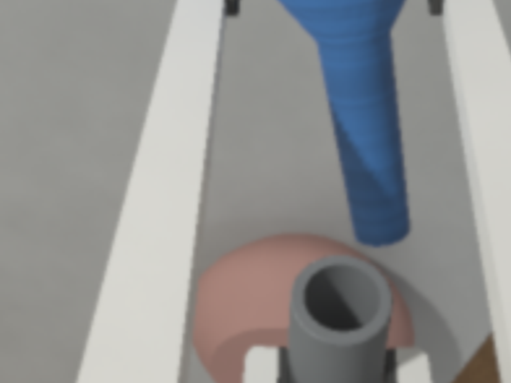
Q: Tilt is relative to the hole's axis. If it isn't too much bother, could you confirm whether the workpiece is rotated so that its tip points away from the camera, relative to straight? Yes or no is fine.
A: No

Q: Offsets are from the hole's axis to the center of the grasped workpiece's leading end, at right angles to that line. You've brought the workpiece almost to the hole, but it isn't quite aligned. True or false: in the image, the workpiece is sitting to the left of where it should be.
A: False

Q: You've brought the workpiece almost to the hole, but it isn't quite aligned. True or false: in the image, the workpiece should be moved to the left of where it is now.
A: True

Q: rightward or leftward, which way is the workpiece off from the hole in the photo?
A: rightward

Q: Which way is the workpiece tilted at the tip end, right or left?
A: Right

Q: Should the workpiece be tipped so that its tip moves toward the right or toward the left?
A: Its tip should move toward the left.

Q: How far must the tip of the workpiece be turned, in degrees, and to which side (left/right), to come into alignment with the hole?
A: 13.8 degrees, left
